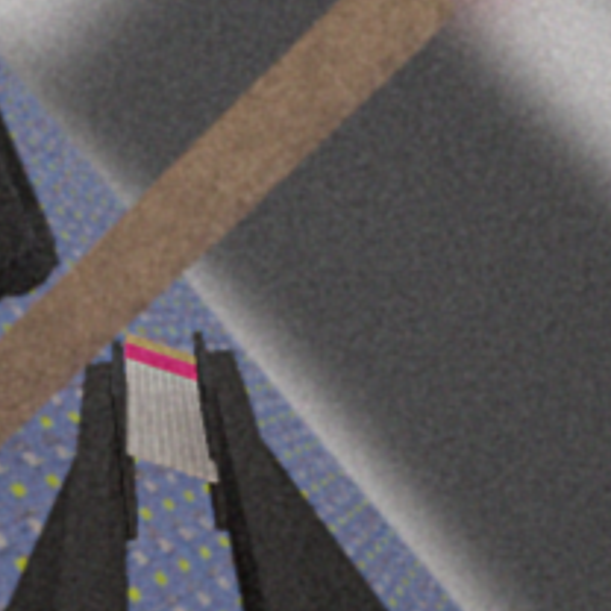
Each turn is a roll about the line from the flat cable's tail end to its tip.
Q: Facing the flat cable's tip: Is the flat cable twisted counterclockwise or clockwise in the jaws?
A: counterclockwise
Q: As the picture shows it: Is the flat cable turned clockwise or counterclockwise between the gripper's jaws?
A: clockwise
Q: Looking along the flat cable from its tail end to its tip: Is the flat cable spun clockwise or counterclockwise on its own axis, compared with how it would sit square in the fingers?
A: clockwise
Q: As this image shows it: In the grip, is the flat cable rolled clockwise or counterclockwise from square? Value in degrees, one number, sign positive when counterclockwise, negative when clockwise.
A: -26
